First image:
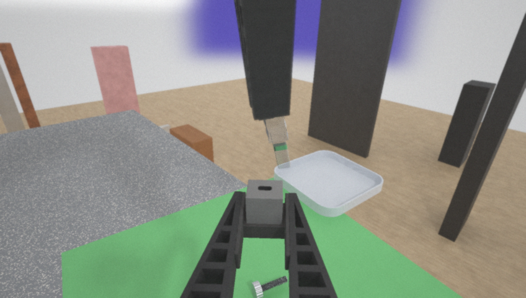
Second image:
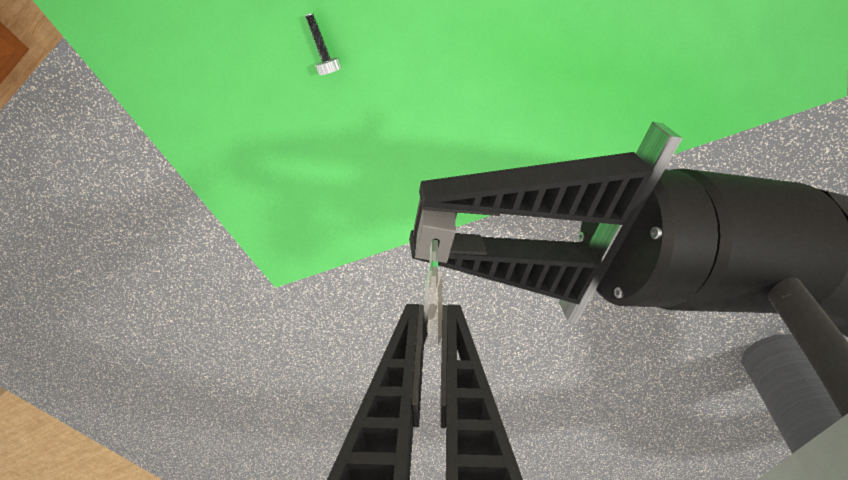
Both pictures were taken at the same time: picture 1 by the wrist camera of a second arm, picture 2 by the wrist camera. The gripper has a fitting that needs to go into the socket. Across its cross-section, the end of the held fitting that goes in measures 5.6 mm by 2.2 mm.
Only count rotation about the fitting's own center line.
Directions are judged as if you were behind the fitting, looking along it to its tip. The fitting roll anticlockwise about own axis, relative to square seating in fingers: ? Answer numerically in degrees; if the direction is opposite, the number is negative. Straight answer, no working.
-11
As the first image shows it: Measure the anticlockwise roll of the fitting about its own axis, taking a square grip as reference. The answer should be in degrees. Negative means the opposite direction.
-11
